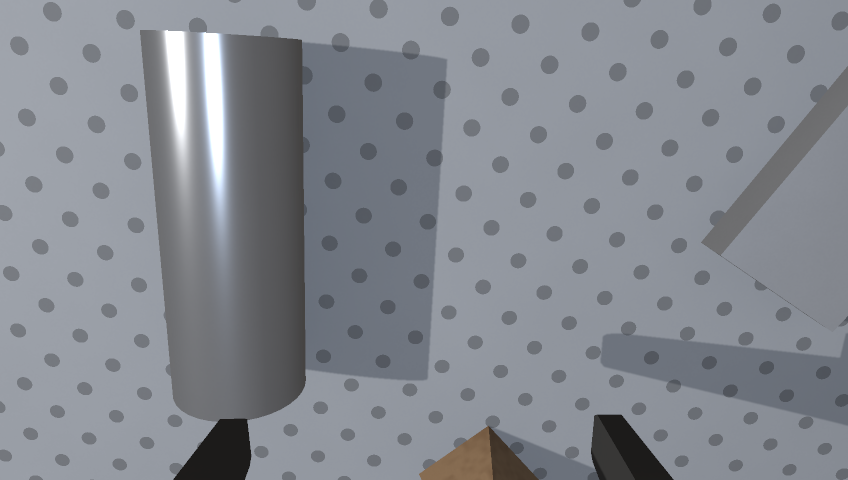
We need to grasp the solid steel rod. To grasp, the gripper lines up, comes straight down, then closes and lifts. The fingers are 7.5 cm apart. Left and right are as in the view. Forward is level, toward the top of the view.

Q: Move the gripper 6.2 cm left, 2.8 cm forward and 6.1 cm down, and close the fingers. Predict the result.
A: It's held firmly, and lifts cleanly.

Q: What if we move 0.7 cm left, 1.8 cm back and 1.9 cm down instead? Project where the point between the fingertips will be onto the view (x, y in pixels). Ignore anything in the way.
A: (392, 449)

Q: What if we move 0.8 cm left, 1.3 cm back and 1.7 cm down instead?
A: (388, 439)

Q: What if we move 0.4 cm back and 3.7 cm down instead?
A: (420, 366)

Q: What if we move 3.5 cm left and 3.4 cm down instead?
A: (292, 358)
